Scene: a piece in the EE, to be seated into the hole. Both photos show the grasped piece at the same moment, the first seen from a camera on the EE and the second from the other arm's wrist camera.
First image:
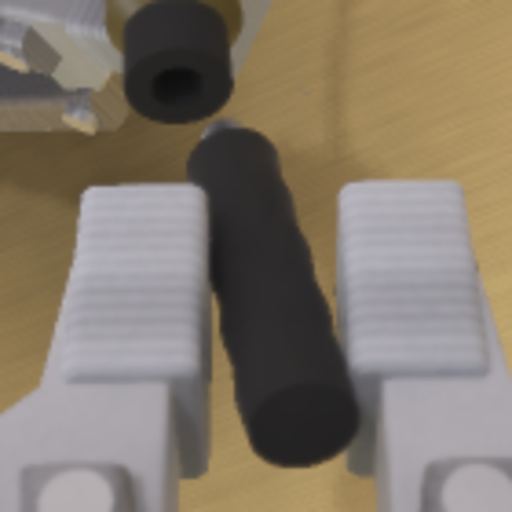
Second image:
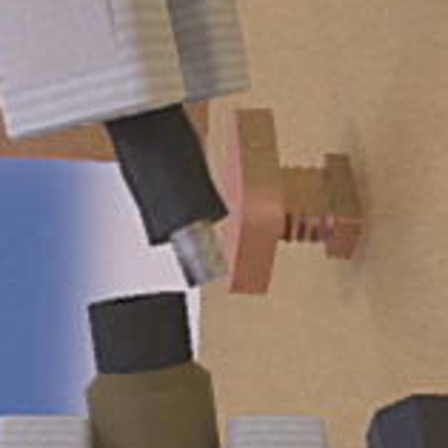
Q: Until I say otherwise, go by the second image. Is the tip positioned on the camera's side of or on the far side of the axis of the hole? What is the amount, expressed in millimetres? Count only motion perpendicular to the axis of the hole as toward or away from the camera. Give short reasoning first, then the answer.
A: The second image: tip at [209, 280], hole at [136, 299]
The first image: tip at [224, 138], hole at [178, 87]
Let g be the gap along the axis, d the offset away from the second image's camera, and s the offset to the right in the second image
s ≈ 7.3 mm
In the second image it looks 0.9 mm out along the axis: 0.99 g + 0.1 d = 0.9
In the first image it looks 3.9 mm across the axis (right is positive): 0.91 d + 0.42 s = 3.9
Solving: g = 0.8 mm, d = 0.9 mm
Answer: far side, 0.9 mm

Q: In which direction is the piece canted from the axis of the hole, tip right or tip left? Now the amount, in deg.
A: right, 14°

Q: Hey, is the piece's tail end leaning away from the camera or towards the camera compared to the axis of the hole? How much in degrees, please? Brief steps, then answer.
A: If it were straight, the piece would be seen about 85° from end-on
It's seen about 96° from end-on
Its tail end leans 96 - 85 = 11° away from the camera, so its tip points towards the camera
Answer: away, 11°

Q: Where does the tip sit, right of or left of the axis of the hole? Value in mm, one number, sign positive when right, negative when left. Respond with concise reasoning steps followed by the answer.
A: Tip at [209, 280], hole at [136, 299]
Gap along the axis ≈ 0.8 mm
Pushed straight in, it lands at [210, 288]
Its miss has a component of 74.9 px right
Scale that way ≈ 10.29 px/mm
Offset = 74.9 / 10.29 = 7.3 mm
Answer: 7.3
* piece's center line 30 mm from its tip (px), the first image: [282, 346]
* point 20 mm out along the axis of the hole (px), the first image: [191, 272]
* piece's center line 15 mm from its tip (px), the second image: [152, 137]
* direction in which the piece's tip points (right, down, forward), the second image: [0.37, 0.93, 0.00]
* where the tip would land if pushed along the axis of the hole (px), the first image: [224, 131]

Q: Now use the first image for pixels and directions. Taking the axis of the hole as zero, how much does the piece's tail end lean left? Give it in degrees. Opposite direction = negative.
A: -5

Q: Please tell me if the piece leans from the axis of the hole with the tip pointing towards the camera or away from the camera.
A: away

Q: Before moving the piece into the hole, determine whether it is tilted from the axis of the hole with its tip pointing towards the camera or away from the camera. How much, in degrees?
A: away, 18°
